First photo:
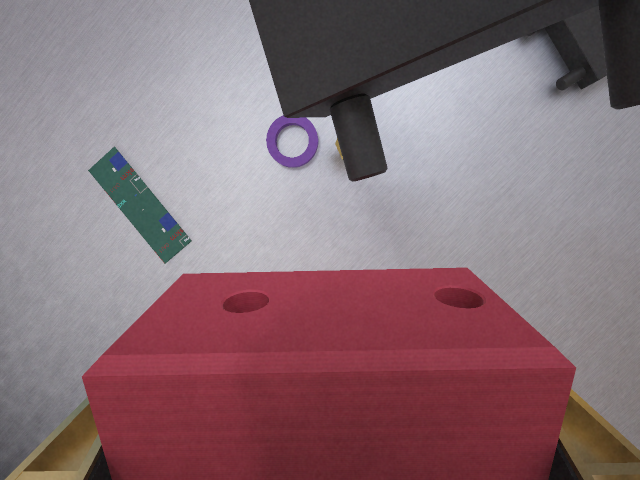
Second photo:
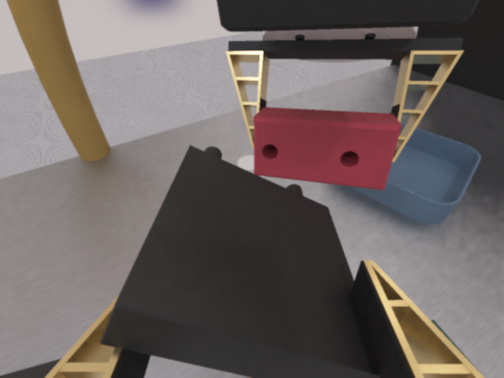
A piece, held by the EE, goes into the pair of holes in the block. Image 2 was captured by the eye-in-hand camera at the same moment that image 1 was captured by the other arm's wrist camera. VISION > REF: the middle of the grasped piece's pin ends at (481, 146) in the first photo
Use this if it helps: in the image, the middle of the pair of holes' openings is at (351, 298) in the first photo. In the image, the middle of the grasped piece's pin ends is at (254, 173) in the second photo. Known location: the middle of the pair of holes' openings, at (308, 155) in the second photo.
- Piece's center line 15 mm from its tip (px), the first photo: (463, 54)
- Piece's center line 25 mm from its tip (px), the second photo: (254, 206)
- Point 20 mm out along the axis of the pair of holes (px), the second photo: (304, 171)
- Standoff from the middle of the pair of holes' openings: 28.6 mm
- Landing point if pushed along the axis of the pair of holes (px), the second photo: (268, 151)
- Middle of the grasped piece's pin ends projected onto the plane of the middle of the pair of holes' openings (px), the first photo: (463, 296)

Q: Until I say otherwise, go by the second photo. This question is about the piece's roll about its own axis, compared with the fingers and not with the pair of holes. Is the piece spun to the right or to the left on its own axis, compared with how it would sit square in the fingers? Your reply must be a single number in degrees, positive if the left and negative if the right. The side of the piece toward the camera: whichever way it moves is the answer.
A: -29

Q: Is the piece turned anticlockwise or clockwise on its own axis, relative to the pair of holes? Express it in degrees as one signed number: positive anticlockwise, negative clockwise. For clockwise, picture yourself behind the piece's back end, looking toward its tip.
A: -29

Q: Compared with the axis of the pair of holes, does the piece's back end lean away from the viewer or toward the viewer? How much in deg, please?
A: 1 degree away

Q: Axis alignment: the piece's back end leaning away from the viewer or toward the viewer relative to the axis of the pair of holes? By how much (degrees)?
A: 1 degree away

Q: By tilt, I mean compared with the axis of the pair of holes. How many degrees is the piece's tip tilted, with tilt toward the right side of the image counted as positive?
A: -16°

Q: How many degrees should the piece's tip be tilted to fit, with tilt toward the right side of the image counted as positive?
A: 16°
